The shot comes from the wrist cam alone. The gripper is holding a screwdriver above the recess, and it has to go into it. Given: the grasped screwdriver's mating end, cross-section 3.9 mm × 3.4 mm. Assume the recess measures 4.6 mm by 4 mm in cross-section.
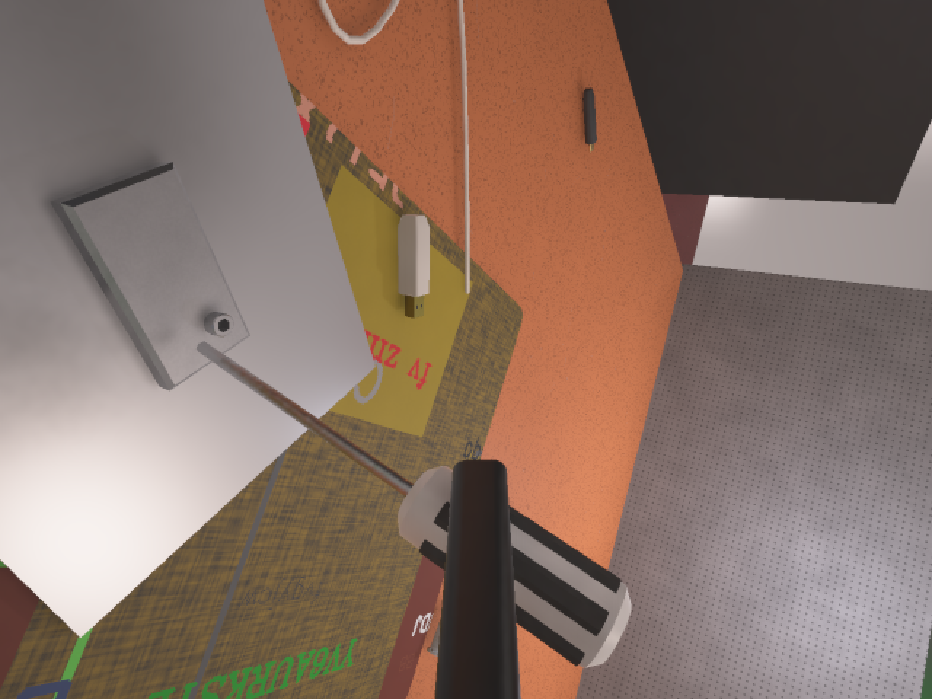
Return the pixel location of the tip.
x=200, y=346

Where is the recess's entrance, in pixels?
x=223, y=325

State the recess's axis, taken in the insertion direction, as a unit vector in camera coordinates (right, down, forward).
[-0.85, -0.18, 0.50]

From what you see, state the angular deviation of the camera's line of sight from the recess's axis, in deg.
36°

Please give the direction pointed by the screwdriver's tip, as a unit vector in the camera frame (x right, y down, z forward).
[-0.83, -0.48, 0.27]

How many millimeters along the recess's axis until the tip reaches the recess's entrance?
4.3 mm

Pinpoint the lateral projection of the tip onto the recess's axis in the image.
x=232, y=327

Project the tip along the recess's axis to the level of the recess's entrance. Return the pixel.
x=192, y=343

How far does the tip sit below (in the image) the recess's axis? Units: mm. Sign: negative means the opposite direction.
+8.3

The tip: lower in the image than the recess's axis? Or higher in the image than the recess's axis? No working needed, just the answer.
lower

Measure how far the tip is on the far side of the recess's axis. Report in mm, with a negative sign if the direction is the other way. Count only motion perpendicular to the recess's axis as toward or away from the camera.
-8.4

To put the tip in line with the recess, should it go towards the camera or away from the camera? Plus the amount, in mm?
away, 8.4 mm

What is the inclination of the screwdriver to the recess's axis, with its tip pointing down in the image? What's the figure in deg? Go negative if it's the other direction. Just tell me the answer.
-15

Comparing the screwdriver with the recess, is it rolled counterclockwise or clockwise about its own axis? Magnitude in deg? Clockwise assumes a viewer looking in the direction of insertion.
Hard to tell from this view: probably between 33° clockwise and 0°. I'd look again from closer, or from another side.

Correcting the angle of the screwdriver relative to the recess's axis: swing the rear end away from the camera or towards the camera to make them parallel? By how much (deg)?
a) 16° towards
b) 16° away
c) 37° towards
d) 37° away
a

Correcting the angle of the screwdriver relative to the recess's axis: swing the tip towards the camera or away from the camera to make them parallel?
away
